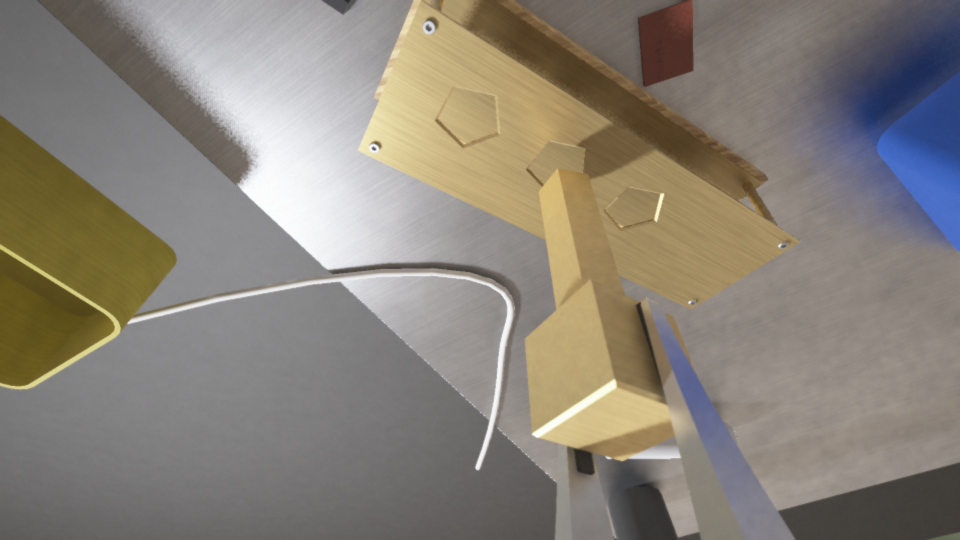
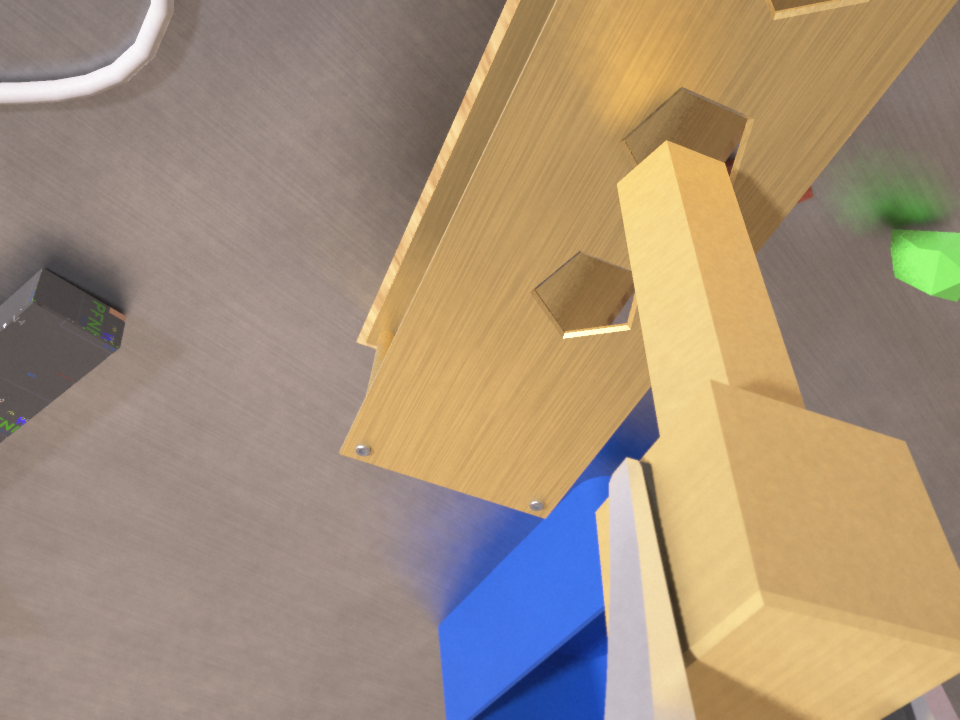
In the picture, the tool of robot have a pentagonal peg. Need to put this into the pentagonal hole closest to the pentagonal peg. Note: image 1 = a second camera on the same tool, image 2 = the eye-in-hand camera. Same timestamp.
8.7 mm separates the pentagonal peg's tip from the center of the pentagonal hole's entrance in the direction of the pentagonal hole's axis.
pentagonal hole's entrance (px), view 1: (558, 167)
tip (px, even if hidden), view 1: (564, 187)
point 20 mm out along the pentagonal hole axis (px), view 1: (562, 196)
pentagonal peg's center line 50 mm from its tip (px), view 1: (584, 272)
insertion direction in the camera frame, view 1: [0.04, -0.74, 0.67]
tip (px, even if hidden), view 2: (670, 184)
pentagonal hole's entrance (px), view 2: (687, 149)
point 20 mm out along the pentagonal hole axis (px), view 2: (698, 204)
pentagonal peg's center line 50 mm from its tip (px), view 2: (714, 360)
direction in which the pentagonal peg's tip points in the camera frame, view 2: [0.01, -0.70, 0.71]
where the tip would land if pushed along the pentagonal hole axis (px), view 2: (667, 161)
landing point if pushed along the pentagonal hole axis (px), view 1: (563, 175)

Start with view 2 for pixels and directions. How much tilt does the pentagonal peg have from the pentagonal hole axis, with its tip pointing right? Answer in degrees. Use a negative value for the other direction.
-2.8

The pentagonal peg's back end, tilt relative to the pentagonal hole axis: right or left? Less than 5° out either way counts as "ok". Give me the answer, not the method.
ok

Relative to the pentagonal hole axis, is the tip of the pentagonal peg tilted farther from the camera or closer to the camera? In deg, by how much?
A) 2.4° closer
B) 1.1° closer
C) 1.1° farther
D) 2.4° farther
A

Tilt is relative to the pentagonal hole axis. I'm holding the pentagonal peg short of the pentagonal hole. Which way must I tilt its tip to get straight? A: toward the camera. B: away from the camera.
B

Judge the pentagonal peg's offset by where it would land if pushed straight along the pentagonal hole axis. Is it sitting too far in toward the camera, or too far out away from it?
Too far out away from it

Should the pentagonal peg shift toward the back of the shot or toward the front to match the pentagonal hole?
Toward the front

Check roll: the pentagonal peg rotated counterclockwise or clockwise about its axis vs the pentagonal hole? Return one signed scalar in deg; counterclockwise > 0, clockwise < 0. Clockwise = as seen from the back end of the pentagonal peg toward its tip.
0.0
